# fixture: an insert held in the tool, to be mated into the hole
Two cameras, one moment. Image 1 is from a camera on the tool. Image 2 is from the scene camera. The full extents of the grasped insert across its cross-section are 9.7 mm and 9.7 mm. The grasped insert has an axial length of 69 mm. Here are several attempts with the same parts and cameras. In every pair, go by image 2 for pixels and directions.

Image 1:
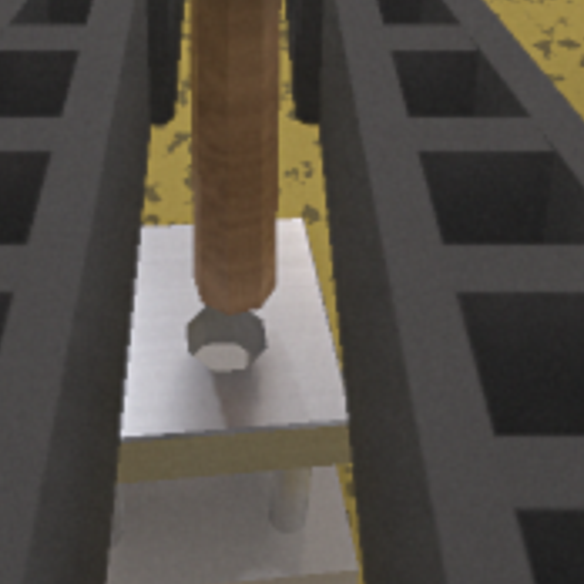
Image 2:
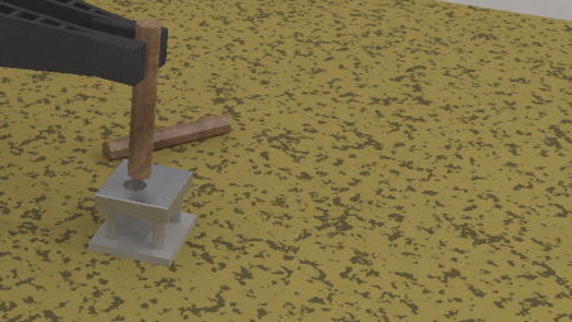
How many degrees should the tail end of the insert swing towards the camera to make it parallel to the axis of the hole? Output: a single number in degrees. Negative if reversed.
1.8
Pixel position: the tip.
(139, 175)
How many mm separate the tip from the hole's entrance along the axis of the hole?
5.9 mm

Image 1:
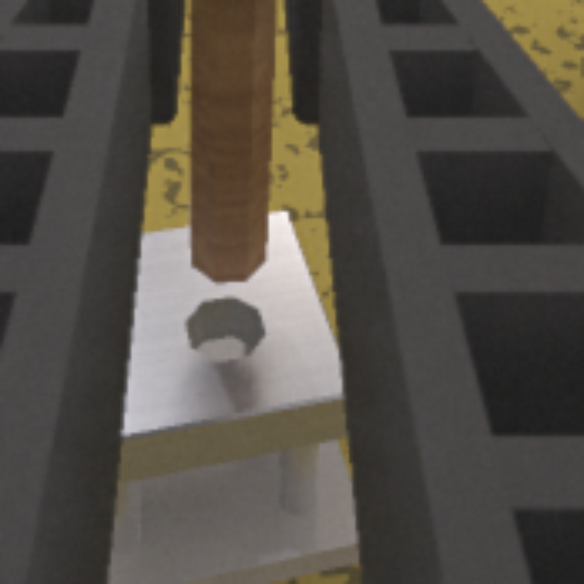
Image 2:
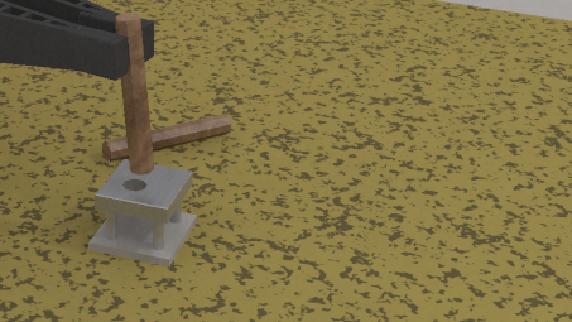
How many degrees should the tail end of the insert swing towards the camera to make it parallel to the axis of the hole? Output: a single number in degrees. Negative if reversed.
2.3
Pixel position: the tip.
(142, 169)
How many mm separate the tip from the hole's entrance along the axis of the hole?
8.6 mm

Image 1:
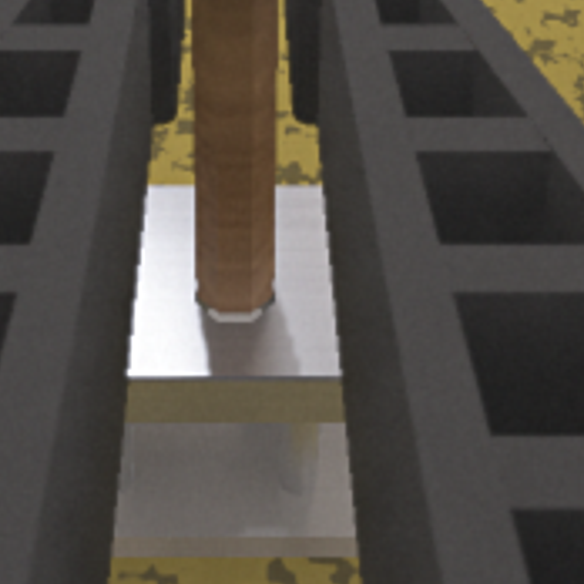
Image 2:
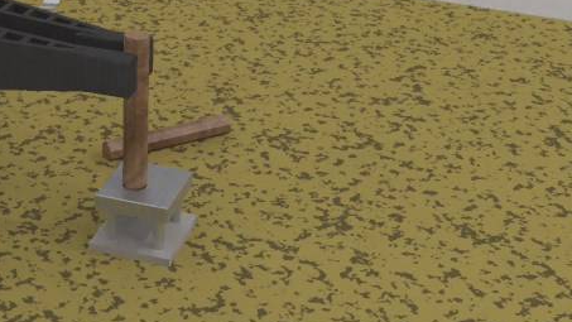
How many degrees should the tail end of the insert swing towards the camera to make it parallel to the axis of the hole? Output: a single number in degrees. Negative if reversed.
0.0
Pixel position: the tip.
(134, 183)
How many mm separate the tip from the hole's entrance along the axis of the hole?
0.8 mm
